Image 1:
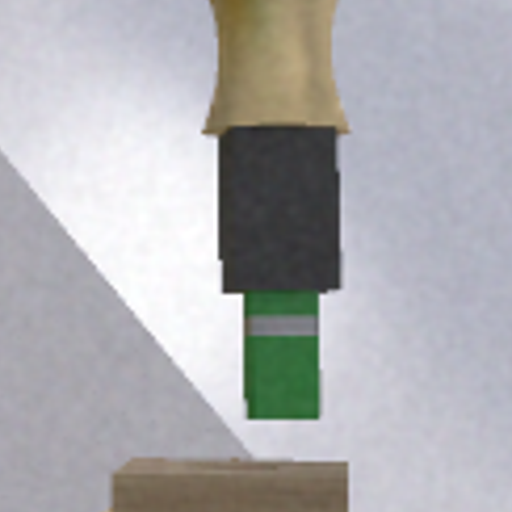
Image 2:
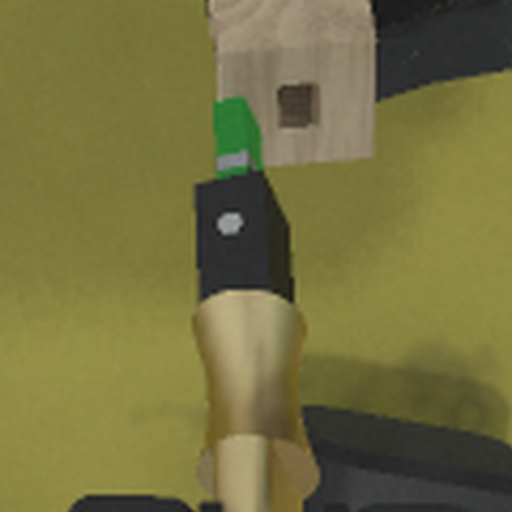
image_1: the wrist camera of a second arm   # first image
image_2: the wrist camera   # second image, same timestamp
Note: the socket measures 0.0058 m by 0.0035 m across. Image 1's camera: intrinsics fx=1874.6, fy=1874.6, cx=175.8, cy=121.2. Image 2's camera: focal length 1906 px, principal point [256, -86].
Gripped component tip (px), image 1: [282, 419]
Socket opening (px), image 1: [235, 467]
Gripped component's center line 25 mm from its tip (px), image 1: [275, 78]
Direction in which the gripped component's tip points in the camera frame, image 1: [0.01, 0.99, -0.14]
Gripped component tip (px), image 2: [237, 115]
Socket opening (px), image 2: [298, 106]
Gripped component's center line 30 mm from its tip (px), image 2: [255, 436]
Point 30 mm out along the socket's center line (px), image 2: [339, 409]
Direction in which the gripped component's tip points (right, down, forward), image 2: [-0.05, -0.71, 0.70]
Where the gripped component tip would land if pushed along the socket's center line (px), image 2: [234, 88]
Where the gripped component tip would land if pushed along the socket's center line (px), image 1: [282, 461]
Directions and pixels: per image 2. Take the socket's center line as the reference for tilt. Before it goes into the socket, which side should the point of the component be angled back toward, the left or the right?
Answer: It should be angled back toward the left.
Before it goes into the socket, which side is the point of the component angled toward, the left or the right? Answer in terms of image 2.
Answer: It's angled toward the right.
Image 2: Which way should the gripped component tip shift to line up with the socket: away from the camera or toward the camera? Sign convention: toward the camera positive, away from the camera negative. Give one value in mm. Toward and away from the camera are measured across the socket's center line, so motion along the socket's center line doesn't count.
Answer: -3
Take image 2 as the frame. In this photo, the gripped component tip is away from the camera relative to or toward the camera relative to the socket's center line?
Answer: Toward
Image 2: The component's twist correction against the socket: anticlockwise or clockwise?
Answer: The twist correction is clockwise.
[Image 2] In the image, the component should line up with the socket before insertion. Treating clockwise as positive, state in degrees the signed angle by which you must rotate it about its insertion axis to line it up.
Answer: +15°
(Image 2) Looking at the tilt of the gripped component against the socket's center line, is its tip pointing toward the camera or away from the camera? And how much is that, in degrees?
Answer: Toward, 1 degree
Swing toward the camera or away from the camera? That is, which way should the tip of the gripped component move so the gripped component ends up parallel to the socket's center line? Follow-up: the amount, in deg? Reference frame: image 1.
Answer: Away, 2 degrees
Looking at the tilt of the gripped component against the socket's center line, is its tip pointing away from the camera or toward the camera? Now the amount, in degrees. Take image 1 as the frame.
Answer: Toward, 2 degrees
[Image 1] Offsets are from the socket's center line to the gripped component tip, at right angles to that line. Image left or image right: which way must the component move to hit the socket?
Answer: Image left
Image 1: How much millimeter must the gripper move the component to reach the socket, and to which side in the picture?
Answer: 3 mm to the left
